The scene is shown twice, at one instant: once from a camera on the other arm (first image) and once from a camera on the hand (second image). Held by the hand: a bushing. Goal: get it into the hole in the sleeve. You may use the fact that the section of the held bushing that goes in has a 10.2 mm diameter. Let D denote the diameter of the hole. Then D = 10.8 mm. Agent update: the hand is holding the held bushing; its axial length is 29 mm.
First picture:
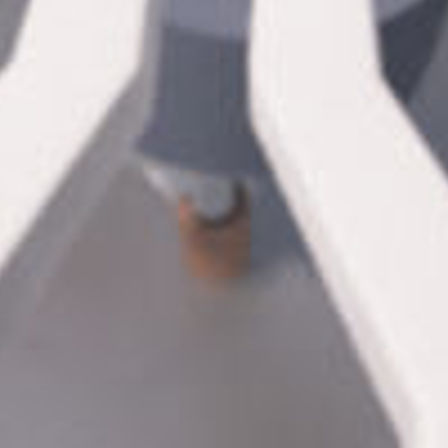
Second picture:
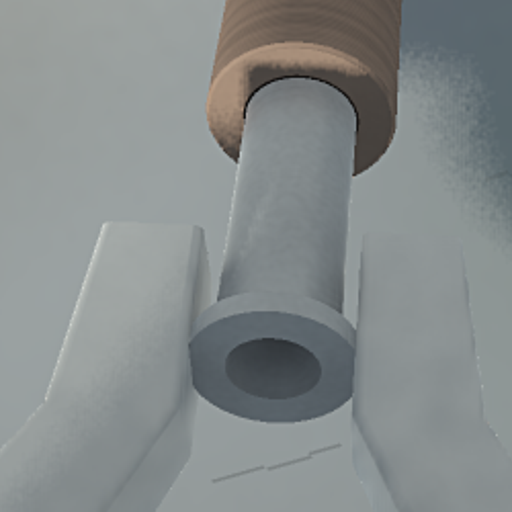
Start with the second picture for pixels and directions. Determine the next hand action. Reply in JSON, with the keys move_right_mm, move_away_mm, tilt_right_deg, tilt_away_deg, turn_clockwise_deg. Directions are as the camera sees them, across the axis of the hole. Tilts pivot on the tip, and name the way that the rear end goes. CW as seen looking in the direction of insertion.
{"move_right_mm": 0.0, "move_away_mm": 0.1, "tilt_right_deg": 0, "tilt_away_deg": 0, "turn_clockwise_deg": 0}
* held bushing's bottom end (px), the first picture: x=212, y=199
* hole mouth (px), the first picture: x=212, y=200
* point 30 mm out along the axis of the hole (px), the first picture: x=206, y=124
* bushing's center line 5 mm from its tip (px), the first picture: x=211, y=187
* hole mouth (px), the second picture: x=301, y=120
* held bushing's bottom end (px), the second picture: x=301, y=120
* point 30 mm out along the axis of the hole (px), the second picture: x=271, y=374
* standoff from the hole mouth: 0.2 mm
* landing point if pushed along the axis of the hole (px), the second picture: x=301, y=119
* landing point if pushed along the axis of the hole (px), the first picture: x=212, y=200
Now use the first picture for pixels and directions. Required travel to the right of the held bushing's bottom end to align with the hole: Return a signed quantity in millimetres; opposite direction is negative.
0.0
